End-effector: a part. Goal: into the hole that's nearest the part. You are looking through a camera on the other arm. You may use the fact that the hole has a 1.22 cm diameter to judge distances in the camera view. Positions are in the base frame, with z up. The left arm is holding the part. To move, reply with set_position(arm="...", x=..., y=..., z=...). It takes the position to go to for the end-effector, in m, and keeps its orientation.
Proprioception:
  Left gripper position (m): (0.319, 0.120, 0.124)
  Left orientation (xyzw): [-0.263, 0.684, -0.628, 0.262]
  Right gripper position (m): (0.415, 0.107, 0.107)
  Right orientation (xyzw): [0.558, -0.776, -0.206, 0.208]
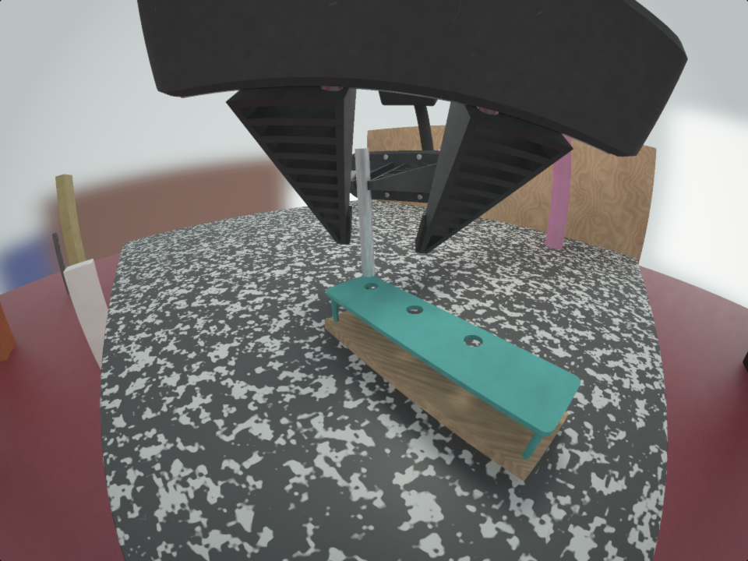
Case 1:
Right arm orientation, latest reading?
[0.558, -0.776, -0.206, 0.208]
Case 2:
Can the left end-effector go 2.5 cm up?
set_position(arm="left", x=0.319, y=0.120, z=0.149)
